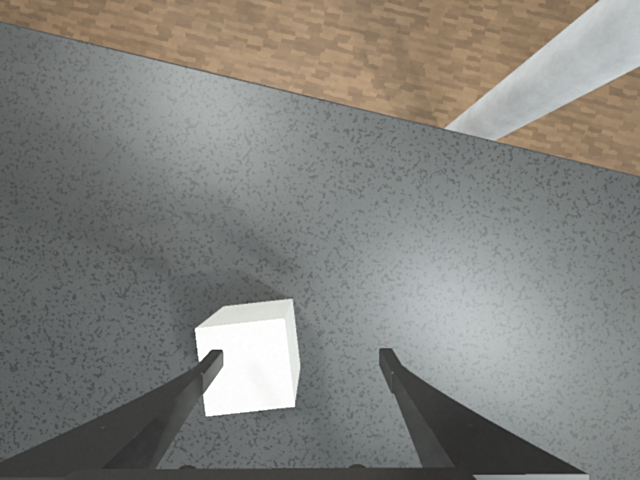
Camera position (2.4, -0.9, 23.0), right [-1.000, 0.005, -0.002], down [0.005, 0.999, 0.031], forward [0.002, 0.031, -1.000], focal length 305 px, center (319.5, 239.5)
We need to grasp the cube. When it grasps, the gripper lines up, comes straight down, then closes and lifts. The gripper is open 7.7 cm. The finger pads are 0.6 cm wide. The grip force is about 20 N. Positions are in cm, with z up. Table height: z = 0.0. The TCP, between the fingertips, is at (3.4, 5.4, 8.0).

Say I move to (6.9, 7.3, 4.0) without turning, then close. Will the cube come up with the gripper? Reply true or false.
true
